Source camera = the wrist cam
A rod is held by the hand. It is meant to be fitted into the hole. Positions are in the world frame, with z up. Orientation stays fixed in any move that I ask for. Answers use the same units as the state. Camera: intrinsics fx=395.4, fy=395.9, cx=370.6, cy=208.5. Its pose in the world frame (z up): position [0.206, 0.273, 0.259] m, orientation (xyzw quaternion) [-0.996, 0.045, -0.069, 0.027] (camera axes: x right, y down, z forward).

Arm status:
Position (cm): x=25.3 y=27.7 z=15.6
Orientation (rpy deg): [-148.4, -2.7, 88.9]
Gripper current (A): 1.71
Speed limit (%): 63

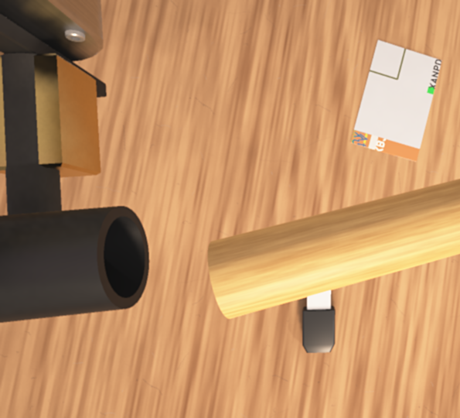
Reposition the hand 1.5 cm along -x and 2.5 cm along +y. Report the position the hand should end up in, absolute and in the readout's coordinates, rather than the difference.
x=23.8 y=30.2 z=15.6

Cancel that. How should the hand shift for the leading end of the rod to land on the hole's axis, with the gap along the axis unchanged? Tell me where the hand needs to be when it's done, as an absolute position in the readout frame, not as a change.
x=25.3 y=28.4 z=13.9
